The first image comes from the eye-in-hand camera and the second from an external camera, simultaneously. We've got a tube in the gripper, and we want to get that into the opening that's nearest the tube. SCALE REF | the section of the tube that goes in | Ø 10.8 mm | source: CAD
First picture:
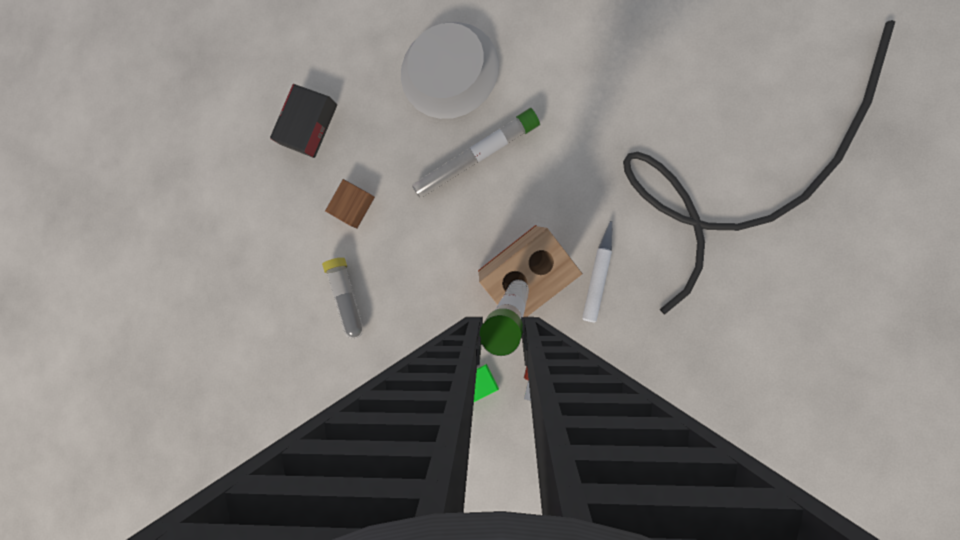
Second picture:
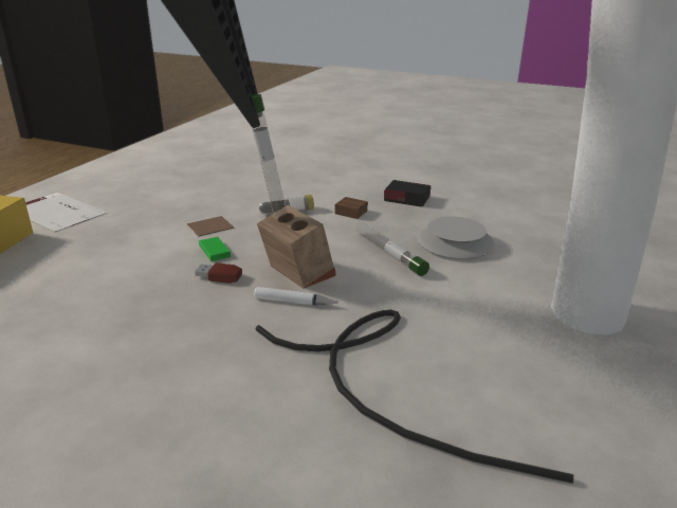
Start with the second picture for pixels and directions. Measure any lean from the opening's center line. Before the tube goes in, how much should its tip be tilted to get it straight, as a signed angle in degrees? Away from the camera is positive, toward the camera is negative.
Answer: +8.7°
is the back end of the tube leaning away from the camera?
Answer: yes
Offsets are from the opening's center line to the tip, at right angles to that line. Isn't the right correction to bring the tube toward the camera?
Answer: No
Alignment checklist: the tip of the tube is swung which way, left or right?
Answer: left
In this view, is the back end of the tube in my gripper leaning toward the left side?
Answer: No
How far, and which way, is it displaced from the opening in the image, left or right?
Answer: 3.1 mm left
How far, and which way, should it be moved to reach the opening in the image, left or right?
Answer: 3.1 mm right
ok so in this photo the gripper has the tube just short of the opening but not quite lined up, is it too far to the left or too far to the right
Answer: too far to the left
